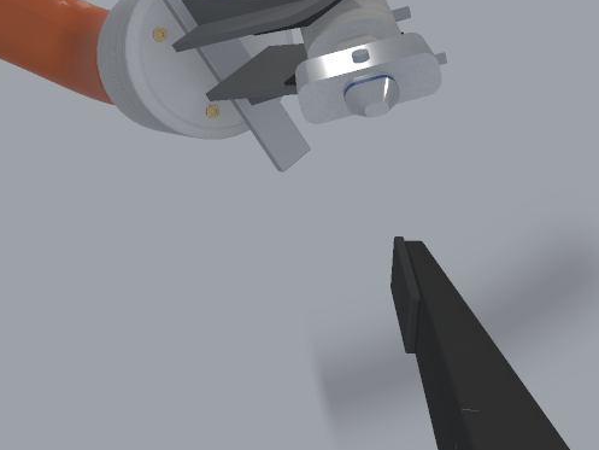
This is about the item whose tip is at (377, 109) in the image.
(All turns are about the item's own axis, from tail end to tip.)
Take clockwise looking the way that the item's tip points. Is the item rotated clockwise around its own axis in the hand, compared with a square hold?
no
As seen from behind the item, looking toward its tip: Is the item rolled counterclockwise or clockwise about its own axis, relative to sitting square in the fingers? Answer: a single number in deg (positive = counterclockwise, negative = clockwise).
16
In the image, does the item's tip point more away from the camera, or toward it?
toward
